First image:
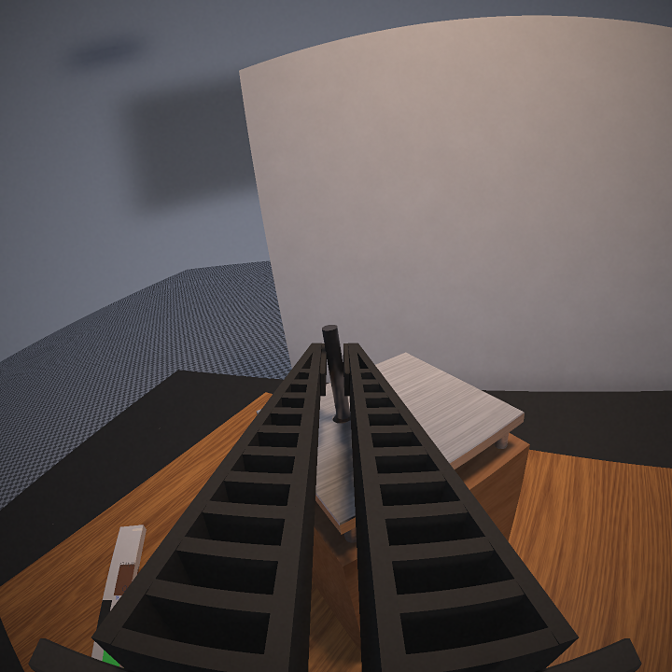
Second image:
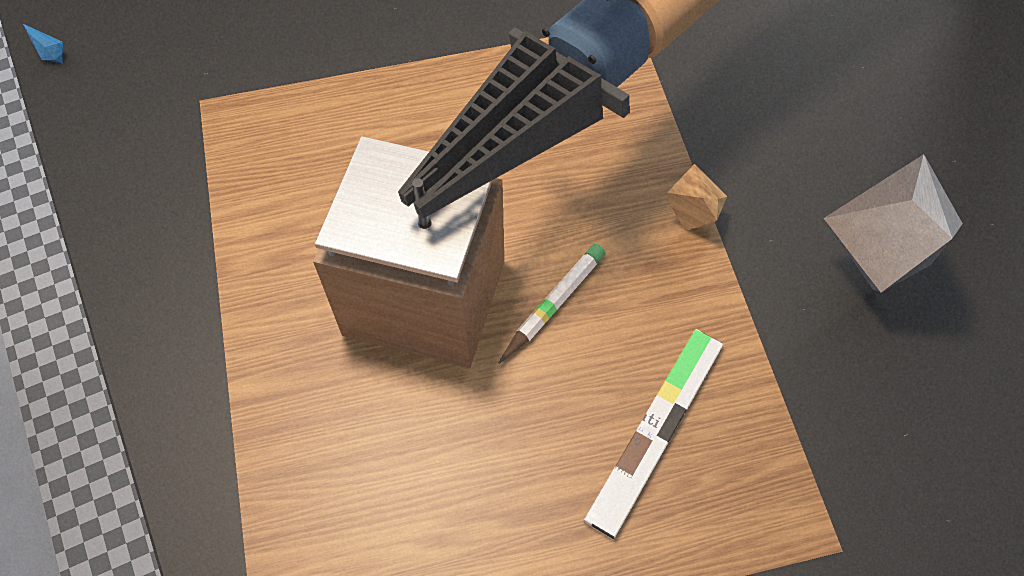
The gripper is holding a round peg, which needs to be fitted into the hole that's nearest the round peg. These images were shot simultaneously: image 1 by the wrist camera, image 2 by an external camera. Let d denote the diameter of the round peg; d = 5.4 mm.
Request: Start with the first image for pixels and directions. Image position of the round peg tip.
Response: (343, 415)

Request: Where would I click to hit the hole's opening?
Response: (342, 417)

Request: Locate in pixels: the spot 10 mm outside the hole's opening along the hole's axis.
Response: (338, 395)

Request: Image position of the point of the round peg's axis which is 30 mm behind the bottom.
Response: (332, 344)

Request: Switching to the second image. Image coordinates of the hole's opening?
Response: (424, 222)

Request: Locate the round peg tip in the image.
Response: (423, 220)

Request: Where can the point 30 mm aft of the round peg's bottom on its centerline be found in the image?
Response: (418, 189)

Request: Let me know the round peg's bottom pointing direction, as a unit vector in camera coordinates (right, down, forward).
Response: [0.00, 0.47, 0.88]

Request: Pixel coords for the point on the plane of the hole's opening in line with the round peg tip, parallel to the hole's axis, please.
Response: (424, 222)

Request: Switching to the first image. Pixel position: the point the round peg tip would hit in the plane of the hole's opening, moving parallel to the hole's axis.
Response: (343, 417)
